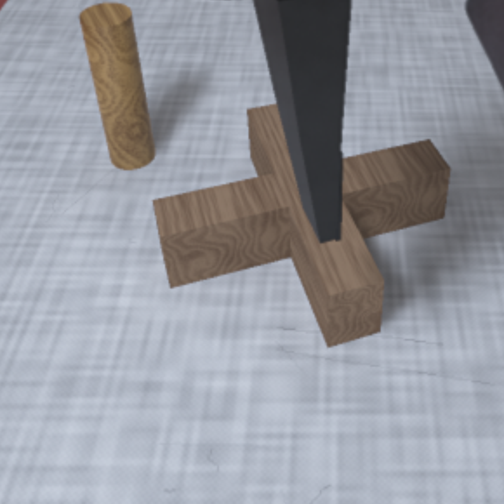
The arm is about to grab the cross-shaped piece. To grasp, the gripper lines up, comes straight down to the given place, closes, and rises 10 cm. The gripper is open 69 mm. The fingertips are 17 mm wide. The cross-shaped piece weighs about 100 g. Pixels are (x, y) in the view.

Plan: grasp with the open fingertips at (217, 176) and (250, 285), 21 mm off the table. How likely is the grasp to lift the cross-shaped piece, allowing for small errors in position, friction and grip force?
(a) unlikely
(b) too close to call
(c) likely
c
